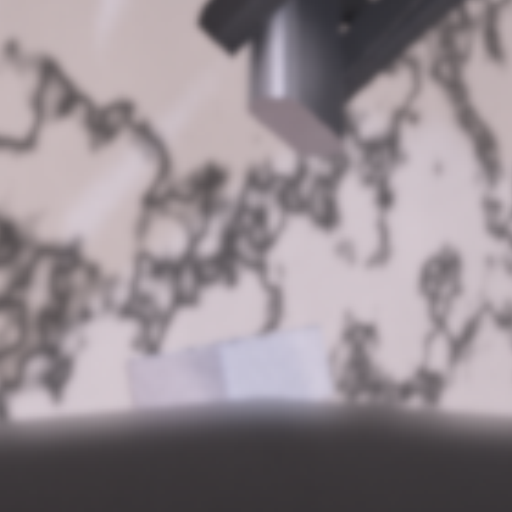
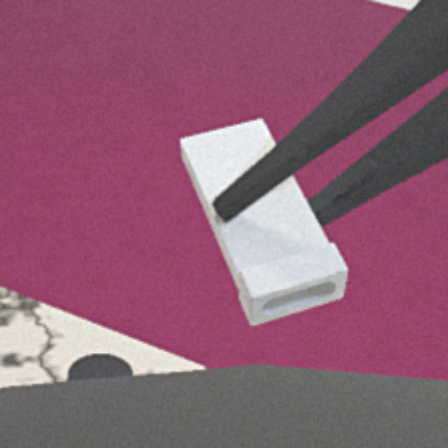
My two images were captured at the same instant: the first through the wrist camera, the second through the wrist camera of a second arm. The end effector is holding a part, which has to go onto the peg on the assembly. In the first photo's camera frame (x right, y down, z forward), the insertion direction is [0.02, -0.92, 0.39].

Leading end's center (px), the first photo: [227, 340]
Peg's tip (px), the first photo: [297, 128]
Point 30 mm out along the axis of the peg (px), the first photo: [298, 367]
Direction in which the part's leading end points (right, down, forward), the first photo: [-0.17, -0.98, 0.09]
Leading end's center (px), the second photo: [299, 298]
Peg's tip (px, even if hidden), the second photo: [260, 404]
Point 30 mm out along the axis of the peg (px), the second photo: [260, 283]
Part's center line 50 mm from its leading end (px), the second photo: [229, 153]
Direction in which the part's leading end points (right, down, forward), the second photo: [0.35, 0.74, -0.58]
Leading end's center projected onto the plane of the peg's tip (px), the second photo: [303, 413]
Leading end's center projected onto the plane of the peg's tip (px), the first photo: [230, 106]
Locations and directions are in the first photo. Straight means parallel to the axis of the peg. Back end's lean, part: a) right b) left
a
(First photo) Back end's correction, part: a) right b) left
b
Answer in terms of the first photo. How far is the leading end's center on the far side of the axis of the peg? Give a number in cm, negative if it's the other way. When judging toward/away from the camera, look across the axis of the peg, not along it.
-0.60
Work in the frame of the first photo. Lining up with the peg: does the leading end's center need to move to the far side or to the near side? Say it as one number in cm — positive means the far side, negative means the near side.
0.60
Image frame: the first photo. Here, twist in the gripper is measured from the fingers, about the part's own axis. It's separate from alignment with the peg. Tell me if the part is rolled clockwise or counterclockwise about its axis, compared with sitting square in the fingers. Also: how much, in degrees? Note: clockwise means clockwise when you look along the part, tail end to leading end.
Counterclockwise, 27°
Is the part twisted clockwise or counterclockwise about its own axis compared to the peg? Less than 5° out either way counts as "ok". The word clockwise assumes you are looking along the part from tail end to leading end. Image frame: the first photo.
ok
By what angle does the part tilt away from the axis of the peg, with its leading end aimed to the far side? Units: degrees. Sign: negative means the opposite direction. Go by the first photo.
-18
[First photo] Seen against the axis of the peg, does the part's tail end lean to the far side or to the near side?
Far side
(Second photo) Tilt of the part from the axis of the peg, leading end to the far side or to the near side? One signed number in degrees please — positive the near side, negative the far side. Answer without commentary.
-1
